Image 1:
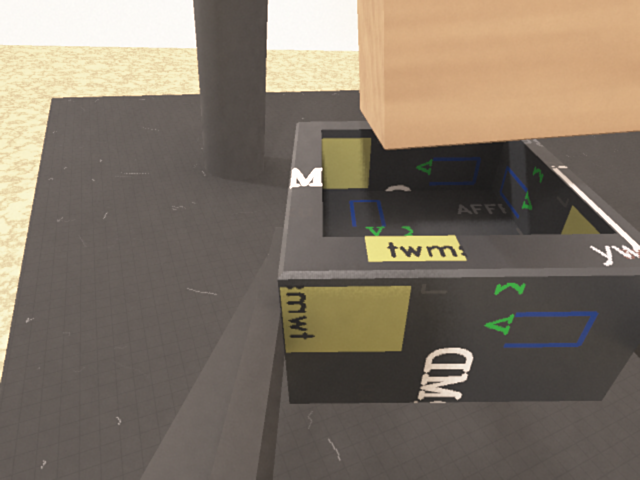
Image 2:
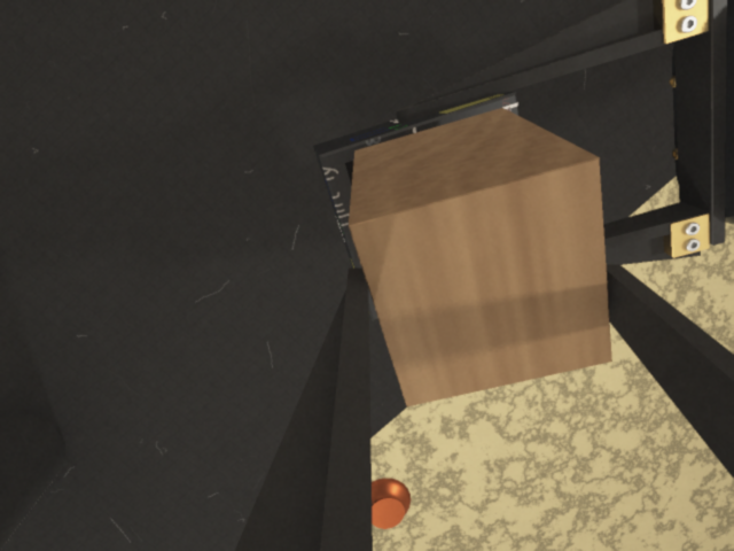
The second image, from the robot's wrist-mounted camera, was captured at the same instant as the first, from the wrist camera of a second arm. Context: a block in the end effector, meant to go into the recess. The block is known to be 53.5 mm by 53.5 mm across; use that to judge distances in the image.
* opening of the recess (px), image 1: x=435, y=169
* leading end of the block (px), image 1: x=479, y=117
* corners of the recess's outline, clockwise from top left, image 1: x=321, y=129, x=507, y=127, x=617, y=233, x=322, y=237
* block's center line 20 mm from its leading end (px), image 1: x=487, y=25
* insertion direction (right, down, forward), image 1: [0.01, 0.81, 0.58]
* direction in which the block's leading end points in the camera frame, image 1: [0.07, 0.90, 0.42]
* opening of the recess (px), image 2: x=436, y=212
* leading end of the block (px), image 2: x=442, y=199
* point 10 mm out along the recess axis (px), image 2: x=443, y=217
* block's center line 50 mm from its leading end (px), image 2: x=468, y=253
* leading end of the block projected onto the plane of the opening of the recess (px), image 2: x=431, y=192
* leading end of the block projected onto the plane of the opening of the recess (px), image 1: x=467, y=169

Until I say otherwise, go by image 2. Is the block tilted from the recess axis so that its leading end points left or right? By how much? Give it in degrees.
right, 9.0 degrees

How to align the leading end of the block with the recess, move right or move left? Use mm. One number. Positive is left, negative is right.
-2

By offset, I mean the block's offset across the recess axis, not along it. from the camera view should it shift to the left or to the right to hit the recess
to the right

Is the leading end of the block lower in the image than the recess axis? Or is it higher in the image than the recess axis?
higher

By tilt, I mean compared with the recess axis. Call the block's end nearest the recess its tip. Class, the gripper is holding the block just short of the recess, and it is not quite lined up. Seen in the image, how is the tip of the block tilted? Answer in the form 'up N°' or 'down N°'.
up 6.3°

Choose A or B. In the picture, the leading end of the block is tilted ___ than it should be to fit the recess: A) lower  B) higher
B

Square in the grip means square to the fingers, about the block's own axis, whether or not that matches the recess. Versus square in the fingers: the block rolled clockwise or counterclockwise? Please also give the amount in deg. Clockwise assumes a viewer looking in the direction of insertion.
counterclockwise, 15.3 degrees
